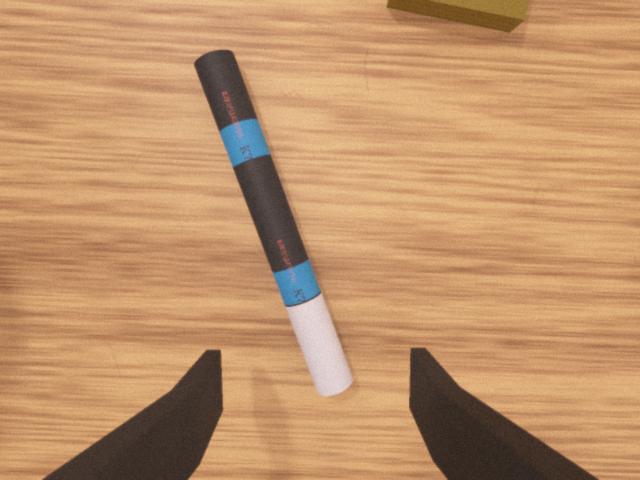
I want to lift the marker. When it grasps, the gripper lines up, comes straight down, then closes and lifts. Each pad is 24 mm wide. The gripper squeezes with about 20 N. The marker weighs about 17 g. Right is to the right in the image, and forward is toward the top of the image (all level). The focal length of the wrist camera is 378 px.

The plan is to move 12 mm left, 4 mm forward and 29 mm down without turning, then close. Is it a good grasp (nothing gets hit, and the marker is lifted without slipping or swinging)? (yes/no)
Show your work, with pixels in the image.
Open fingertips: (209, 339) and (365, 338)
Their height above the table: 2 mm
Way in: clear.
The fingers overlap it by 14 mm from their tips.
Width at the pads: 21 mm
Once gripped, the pads press on it head-on.
Weight: about 17 g
Center of mass: (278, 231), 51 mm horizontally from the middle of where it's gripped
The pads can hold that.
Answer: yes
